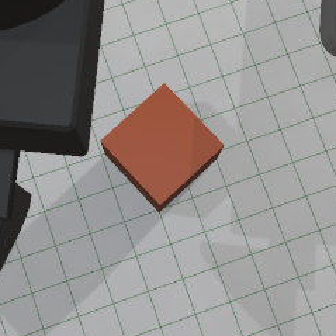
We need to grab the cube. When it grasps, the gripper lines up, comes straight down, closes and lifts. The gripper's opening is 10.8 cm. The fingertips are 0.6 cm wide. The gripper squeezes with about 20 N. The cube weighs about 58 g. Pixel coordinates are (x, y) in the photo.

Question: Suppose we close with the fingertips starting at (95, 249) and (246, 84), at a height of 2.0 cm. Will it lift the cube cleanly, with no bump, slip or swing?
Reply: Yes.
